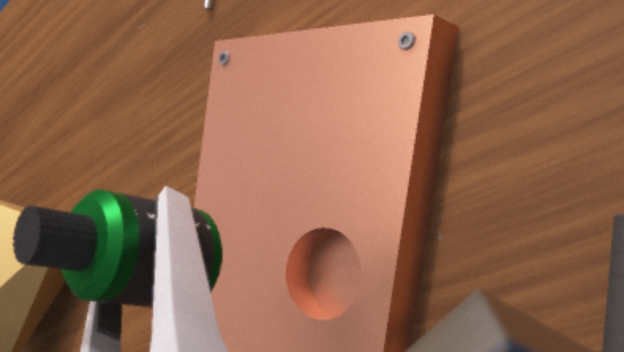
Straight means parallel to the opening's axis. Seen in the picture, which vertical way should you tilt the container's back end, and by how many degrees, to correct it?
Down, 4°
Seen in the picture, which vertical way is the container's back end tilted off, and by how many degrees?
Up, 4°
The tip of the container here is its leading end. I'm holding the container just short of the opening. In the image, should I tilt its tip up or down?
Up
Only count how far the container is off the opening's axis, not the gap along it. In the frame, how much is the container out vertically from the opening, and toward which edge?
1.7 mm, toward the top edge
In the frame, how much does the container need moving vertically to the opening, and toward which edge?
1.7 mm, toward the bottom edge
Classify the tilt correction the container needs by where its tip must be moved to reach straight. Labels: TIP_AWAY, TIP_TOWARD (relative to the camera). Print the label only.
TIP_AWAY
